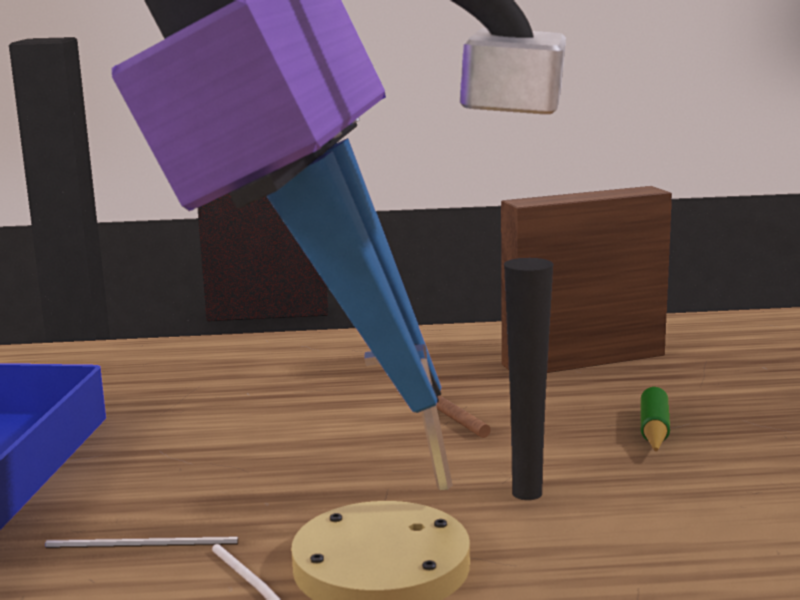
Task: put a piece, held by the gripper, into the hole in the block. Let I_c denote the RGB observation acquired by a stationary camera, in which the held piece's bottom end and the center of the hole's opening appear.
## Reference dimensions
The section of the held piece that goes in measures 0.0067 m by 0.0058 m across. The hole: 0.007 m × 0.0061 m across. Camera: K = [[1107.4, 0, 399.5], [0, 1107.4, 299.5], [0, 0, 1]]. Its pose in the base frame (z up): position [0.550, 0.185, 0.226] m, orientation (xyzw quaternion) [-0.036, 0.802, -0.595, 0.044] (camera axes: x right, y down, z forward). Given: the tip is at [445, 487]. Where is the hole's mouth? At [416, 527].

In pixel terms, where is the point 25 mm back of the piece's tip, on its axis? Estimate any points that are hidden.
[433, 432]
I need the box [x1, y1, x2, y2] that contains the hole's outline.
[408, 523, 425, 531]
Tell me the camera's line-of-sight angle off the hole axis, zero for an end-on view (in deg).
62
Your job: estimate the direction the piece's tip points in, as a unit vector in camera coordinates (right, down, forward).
[0.20, 0.94, 0.27]
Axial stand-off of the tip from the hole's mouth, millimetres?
8.3 mm
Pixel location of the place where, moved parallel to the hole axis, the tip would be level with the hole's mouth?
[445, 505]
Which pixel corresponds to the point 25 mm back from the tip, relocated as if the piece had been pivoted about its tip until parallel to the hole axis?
[444, 431]
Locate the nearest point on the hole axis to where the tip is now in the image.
[416, 508]
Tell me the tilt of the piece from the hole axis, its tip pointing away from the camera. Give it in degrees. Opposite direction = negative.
0
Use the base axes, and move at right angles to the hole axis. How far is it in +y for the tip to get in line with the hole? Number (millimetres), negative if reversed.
+19.3
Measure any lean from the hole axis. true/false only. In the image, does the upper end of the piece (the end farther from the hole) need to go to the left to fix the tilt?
false
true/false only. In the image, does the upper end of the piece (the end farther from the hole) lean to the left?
true
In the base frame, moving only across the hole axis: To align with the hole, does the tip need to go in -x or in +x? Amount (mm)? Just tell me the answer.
10.1 mm +x
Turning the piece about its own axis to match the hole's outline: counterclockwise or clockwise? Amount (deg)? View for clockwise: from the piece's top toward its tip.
Can't tell exactly from this view: somewhere between 7 degrees clockwise and 23 degrees counterclockwise. I'd look again from closer, or from another side.
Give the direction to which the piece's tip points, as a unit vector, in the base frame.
[-0.17, -0.01, -0.99]
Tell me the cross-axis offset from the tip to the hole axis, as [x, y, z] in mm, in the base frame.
[10.1, 19.3, 0.0]
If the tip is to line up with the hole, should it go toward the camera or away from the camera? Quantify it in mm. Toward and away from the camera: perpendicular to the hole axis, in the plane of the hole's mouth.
18.2 mm toward
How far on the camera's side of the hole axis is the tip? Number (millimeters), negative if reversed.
-18.2
